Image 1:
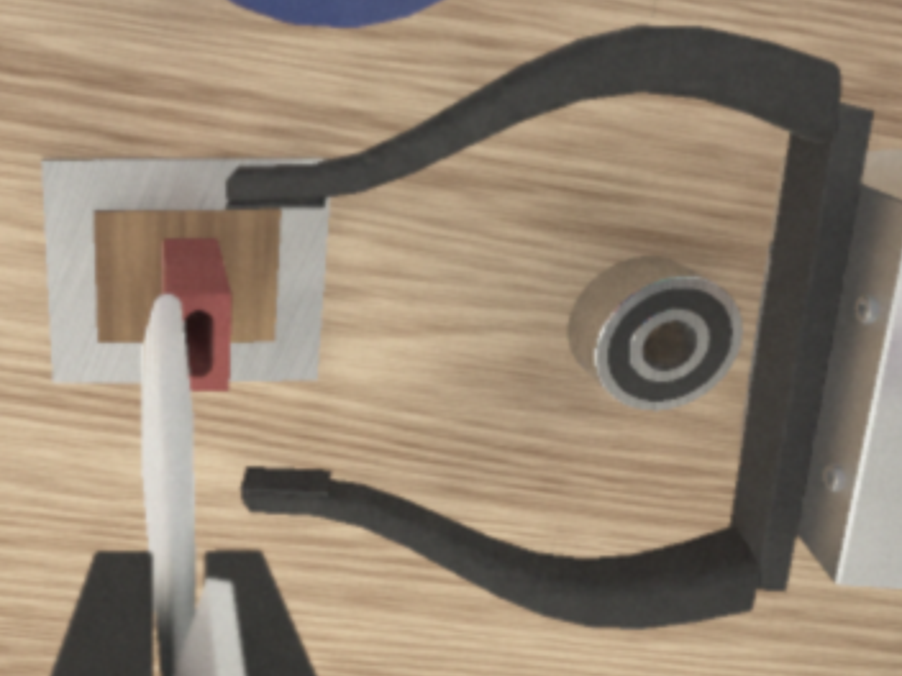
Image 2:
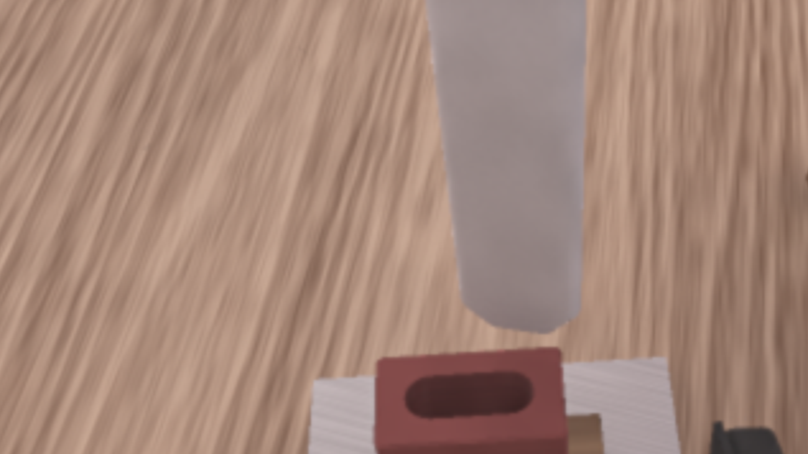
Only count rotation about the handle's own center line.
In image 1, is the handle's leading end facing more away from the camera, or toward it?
Away
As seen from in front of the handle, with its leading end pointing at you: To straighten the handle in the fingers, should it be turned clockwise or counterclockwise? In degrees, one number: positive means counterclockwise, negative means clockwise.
-15
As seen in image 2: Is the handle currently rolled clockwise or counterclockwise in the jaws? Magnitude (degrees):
Clockwise, 15 degrees
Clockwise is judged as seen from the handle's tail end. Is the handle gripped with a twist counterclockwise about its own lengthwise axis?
No
